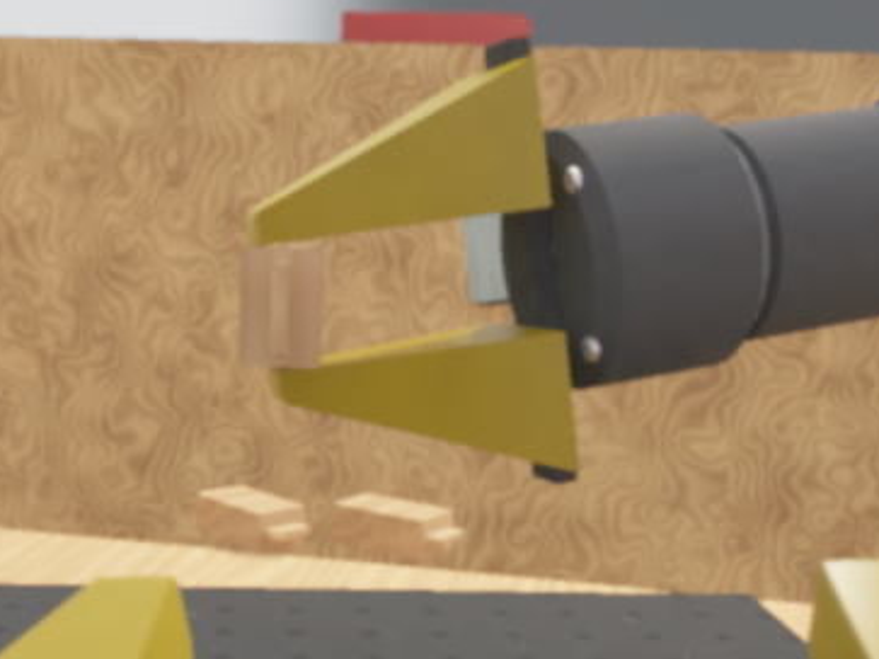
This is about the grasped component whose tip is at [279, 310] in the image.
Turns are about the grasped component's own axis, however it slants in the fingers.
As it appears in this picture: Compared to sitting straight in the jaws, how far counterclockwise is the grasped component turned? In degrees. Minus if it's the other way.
-10
